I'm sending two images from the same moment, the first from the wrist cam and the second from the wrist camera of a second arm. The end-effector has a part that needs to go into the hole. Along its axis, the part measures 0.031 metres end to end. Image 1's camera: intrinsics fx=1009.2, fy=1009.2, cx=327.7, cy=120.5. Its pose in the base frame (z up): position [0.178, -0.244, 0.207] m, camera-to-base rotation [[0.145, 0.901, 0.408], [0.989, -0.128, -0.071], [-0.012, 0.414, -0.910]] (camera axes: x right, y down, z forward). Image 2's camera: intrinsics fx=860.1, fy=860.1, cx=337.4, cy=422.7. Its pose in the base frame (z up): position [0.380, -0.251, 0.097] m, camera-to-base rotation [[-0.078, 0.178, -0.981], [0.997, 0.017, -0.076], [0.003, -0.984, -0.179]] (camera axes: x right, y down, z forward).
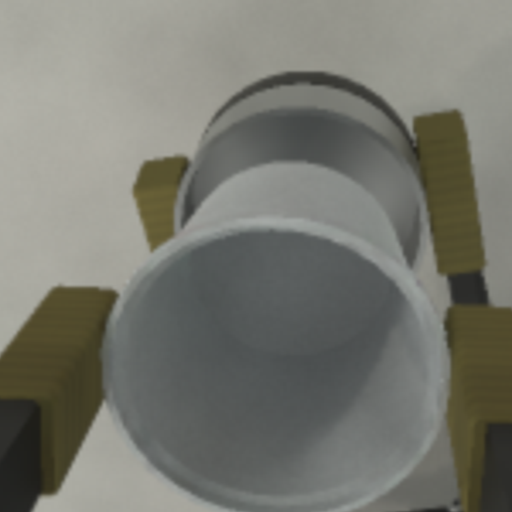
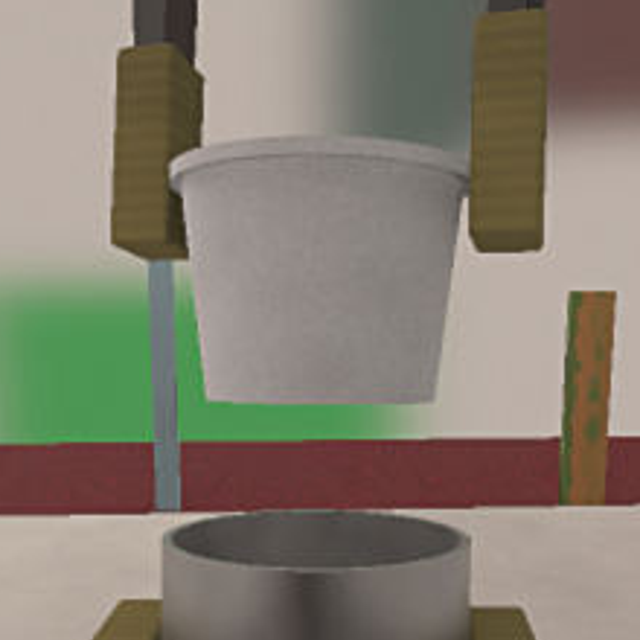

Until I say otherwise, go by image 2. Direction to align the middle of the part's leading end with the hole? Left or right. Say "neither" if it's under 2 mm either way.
neither

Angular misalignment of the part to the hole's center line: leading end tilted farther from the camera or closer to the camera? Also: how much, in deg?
0°

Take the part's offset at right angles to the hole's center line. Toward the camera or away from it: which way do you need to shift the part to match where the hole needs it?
Toward

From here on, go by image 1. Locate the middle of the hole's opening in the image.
[300, 228]

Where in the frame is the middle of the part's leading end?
[291, 262]

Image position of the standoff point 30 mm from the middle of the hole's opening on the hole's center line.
[288, 316]

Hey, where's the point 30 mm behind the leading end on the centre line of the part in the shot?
[276, 371]

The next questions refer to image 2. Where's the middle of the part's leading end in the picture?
[321, 399]

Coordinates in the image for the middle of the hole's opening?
[316, 534]

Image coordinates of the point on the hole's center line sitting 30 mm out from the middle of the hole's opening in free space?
[318, 321]

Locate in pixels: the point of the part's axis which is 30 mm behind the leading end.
[323, 186]

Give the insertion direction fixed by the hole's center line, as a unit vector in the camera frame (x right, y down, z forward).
[-0.01, 1.00, 0.07]

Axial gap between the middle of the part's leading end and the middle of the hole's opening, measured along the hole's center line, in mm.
19.0 mm

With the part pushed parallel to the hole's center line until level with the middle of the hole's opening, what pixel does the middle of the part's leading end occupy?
[320, 531]

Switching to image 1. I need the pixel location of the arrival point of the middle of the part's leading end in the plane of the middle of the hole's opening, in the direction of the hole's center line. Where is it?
[299, 212]

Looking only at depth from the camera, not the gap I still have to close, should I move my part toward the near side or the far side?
Toward the far side.
